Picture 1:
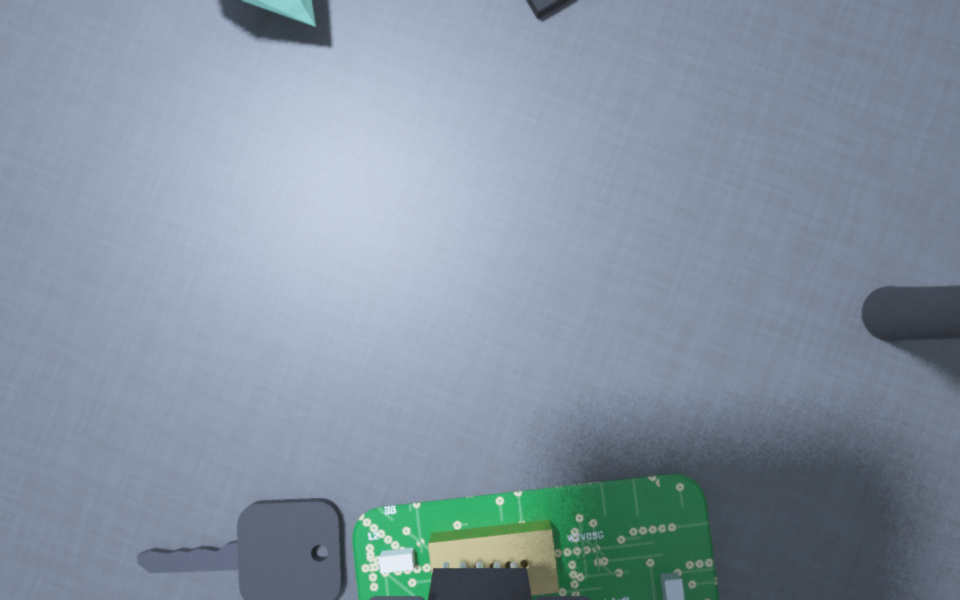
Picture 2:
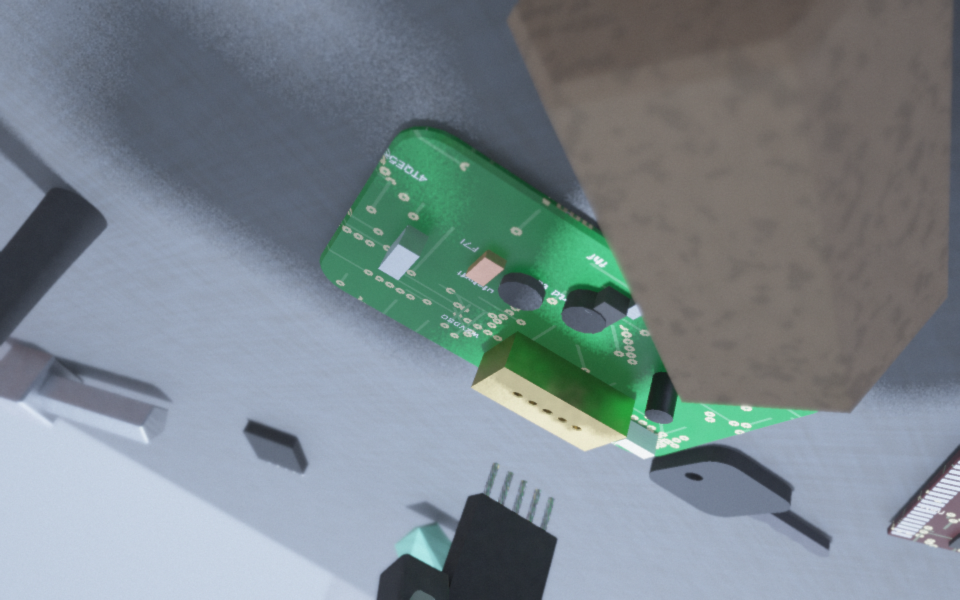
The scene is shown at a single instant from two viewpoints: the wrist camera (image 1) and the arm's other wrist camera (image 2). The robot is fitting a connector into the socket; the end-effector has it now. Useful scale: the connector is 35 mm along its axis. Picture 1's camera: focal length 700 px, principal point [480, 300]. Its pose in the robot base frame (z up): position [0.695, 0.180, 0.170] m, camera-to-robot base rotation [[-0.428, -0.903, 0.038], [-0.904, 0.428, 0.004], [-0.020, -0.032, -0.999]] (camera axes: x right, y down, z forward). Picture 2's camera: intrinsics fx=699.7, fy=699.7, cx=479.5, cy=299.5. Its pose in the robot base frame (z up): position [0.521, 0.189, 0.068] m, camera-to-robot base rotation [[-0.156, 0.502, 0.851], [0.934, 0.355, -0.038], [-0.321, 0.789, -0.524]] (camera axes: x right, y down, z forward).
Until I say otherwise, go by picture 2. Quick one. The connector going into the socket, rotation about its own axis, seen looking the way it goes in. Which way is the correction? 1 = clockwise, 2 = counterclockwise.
2
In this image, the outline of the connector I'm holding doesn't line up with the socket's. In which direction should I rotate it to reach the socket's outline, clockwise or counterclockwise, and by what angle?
Counterclockwise, 7°.
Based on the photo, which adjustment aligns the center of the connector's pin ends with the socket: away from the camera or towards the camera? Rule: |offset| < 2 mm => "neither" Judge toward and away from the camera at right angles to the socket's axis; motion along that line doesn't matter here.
towards
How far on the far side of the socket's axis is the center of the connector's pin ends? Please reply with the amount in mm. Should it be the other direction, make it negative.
6
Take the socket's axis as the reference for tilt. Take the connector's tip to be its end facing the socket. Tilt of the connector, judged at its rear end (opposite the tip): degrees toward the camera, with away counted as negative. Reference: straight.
3°
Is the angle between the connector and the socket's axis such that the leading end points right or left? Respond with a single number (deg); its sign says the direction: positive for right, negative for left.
0
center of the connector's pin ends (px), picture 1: [480, 565]
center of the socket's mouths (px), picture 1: [493, 567]
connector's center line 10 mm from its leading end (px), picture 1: [480, 585]
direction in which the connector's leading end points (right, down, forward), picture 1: [0.00, -0.01, 1.00]
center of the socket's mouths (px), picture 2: [547, 411]
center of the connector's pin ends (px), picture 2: [524, 481]
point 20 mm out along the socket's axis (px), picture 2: [516, 509]
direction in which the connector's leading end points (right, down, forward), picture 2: [0.31, -0.76, 0.56]
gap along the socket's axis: 13 mm
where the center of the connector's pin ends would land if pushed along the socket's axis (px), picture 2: [542, 423]
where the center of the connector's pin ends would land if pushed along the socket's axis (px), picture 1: [481, 545]
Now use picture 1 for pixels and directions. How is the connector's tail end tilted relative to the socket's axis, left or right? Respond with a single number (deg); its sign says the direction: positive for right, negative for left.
1
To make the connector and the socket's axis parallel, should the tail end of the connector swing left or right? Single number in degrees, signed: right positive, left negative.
-1
